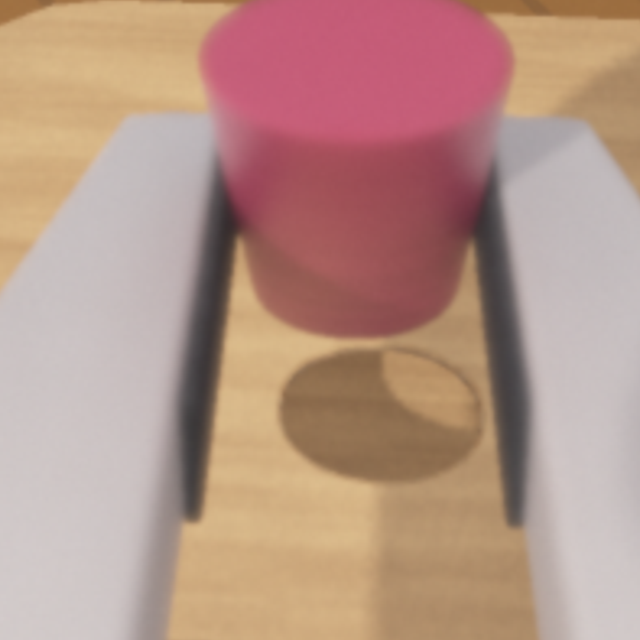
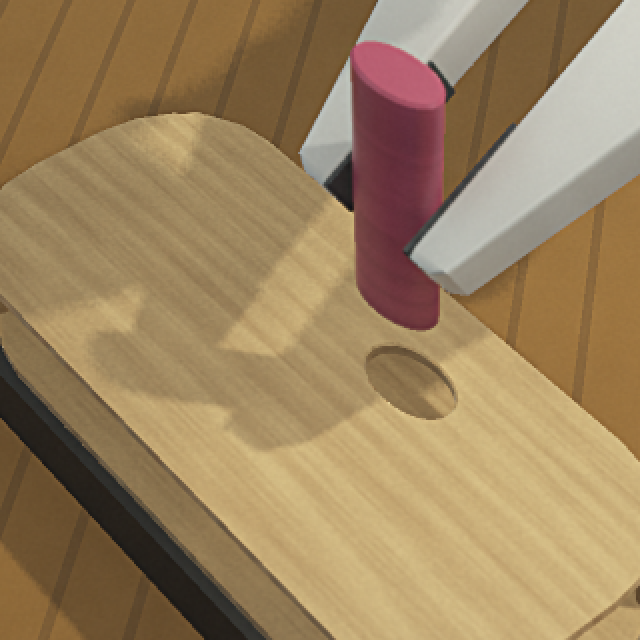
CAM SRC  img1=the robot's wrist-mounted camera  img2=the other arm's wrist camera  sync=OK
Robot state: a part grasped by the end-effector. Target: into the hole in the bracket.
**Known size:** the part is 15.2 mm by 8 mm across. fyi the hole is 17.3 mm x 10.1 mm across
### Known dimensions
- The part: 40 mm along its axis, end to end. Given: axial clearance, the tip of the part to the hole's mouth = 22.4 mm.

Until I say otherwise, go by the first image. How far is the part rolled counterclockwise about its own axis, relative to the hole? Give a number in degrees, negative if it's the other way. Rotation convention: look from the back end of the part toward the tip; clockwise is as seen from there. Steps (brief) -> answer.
Across its tip, its midline runs from [259, 279] to [450, 282]
Matched to the hole, that would run from [259, 277] to [450, 284]
So it's rolled about 1° counterclockwise
Answer: +1
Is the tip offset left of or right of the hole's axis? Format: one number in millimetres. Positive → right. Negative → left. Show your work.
Tip at [355, 281], hole at [381, 410]
Gap along the axis ≈ 22.4 mm
Pushed straight in, it lands at [350, 355]
Its miss has a component of 30.1 px left
Scale that way ≈ 11.61 px/mm
Offset = 30.1 / 11.61 = 2.6 mm
Answer: -2.6
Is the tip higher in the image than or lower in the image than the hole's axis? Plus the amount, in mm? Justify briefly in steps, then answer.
Tip at [355, 281], hole at [381, 410]
Gap along the axis ≈ 22.4 mm
Pushed straight in, it lands at [350, 355]
Its miss has a component of 55.0 px up in the image
Scale that way ≈ 13.15 px/mm
Offset = 55.0 / 13.15 = 4.2 mm
Answer: higher, 4.2 mm
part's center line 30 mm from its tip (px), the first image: [355, 129]
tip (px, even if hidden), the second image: [397, 299]
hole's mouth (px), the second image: [410, 380]
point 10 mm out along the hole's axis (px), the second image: [408, 335]
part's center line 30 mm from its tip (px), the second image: [397, 133]
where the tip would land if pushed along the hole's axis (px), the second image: [400, 404]
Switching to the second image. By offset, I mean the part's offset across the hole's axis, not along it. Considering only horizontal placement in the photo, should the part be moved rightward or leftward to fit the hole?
It should be moved rightward.
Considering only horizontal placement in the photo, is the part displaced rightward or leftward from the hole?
It's displaced leftward.
